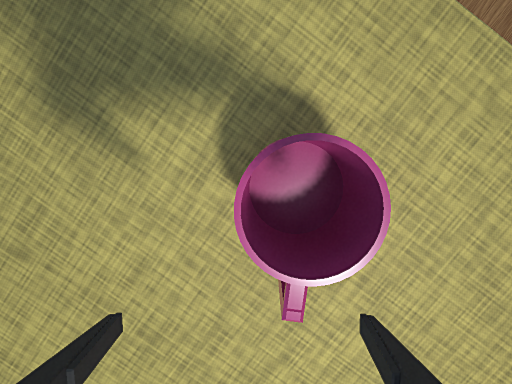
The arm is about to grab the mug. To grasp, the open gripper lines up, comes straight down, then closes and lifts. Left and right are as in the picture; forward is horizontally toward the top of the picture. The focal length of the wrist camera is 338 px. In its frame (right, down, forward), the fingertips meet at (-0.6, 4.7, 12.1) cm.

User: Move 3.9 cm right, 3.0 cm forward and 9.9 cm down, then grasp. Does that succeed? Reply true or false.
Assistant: false
